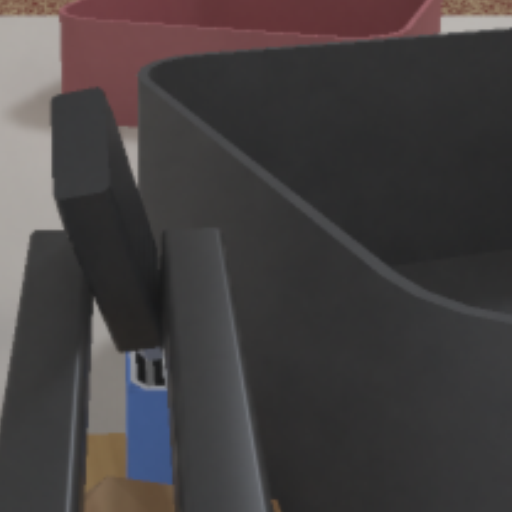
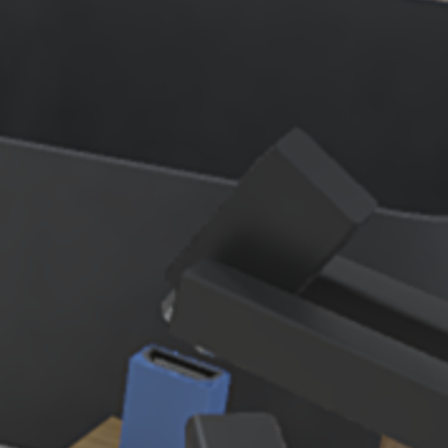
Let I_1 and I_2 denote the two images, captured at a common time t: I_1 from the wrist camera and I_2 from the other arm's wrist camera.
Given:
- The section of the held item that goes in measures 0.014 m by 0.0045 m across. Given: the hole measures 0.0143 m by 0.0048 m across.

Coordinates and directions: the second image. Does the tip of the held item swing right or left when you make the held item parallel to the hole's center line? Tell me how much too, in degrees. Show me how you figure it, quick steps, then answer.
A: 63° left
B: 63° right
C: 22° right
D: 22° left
Tip at [188, 329]
50 mm back along its center line: [326, 175]
If it were straight, that would be at [224, 77]
The difference has a component of 112.2 px right
At about 5.93 px/mm, that's 112.2 / 5.93 = 18.9 mm
Its tail end leans asin(18.9 / 50) = 22° that way, so its tip points left
=> C

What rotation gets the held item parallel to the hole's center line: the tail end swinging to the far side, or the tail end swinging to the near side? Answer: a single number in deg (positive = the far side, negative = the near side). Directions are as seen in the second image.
26

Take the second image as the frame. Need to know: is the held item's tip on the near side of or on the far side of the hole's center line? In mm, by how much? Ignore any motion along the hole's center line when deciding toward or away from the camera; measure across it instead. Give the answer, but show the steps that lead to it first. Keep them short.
The second image: tip at [188, 329], hole at [180, 365]
The first image: tip at [147, 325], hole at [149, 365]
Let g be the gap along the axis, d the offset away from the second image's camera, and s the offset to the right in the second image
s ≈ 0.6 mm
In the second image it looks 7.0 mm out along the axis: 0.88 g + 0.47 d = 7.0
In the first image it looks -0.3 mm across the axis (right is positive): 0.89 d + 0.45 s = -0.3
Solving: g = 8.3 mm, d = -0.6 mm
=> 0.6 mm to the near side
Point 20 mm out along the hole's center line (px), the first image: [149, 260]
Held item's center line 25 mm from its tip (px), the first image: [117, 243]
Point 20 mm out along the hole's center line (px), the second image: [193, 271]
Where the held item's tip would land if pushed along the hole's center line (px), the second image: [183, 367]
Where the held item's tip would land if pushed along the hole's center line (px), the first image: [148, 367]

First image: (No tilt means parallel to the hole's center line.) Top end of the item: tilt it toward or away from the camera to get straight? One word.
away
